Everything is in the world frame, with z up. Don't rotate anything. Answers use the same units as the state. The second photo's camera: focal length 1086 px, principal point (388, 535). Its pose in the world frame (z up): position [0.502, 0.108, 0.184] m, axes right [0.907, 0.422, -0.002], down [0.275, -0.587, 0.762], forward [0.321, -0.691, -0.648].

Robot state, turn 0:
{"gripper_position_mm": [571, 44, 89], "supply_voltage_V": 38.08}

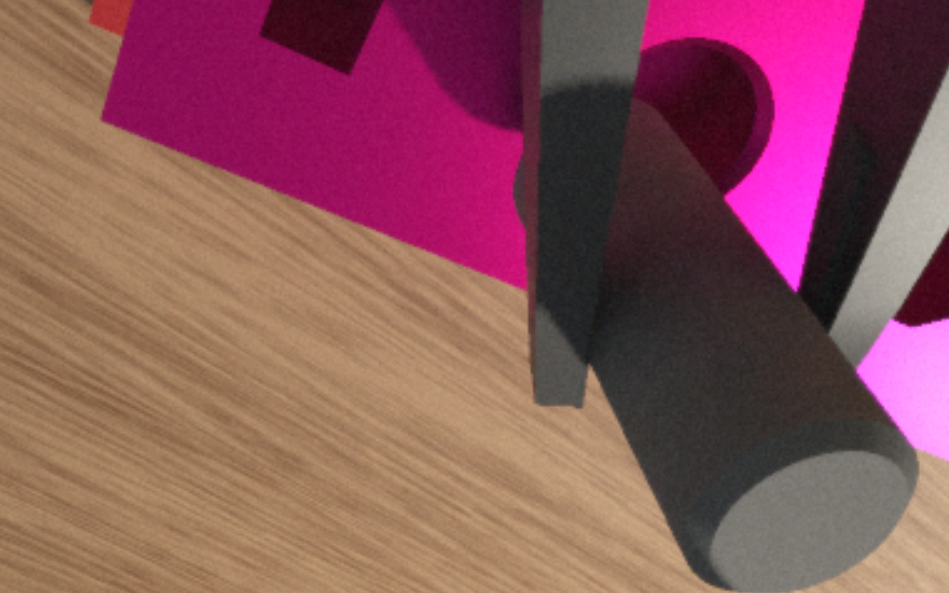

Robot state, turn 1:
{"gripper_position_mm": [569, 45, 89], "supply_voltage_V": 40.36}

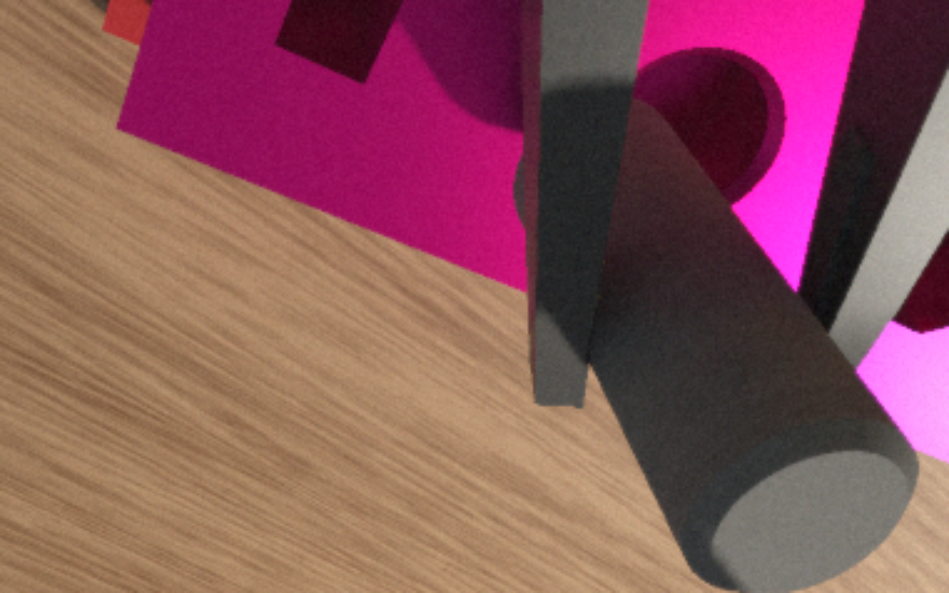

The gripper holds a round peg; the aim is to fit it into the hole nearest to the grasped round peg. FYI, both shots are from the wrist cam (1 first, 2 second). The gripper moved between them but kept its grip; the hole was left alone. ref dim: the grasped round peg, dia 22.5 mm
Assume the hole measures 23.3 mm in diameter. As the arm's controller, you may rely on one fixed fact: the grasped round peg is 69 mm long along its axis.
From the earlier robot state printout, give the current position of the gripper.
[569, 45, 89]
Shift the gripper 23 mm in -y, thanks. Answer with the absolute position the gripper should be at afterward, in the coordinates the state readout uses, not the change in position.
[569, 22, 89]
